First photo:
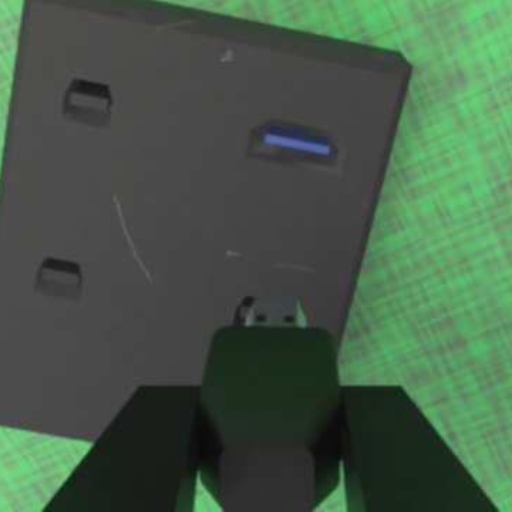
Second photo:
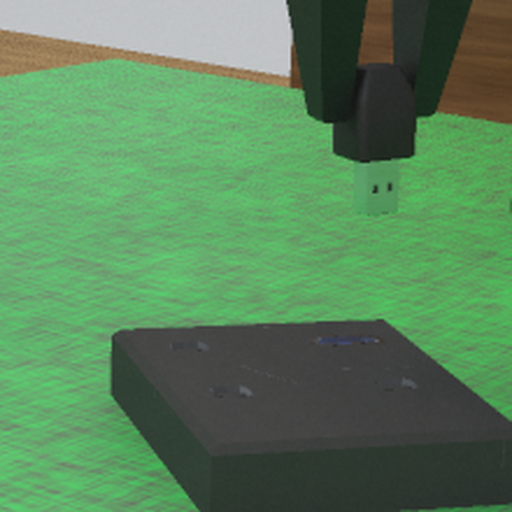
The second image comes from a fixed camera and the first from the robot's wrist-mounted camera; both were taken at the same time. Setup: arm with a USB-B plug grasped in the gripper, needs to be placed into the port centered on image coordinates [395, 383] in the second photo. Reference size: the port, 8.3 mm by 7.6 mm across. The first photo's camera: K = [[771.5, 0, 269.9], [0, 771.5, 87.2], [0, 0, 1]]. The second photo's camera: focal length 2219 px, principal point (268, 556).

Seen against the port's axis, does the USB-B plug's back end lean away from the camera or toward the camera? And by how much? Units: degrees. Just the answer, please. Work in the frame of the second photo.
0°
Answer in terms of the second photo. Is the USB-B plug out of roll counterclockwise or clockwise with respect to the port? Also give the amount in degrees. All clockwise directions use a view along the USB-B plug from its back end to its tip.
Counterclockwise, 12°
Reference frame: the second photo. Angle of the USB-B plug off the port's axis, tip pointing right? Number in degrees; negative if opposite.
+3
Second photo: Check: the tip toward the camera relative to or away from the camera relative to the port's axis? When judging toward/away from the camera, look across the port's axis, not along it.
Away
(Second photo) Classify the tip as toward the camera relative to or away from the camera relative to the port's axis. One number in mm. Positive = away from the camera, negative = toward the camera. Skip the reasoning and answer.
+16.9
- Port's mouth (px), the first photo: (257, 317)
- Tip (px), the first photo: (276, 322)
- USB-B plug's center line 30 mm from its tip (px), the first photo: (267, 477)
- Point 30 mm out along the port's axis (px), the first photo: (254, 425)
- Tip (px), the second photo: (373, 211)
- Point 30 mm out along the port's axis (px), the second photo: (405, 245)
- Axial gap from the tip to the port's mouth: 32.9 mm
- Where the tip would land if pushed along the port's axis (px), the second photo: (363, 358)
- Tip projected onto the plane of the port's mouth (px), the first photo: (274, 224)
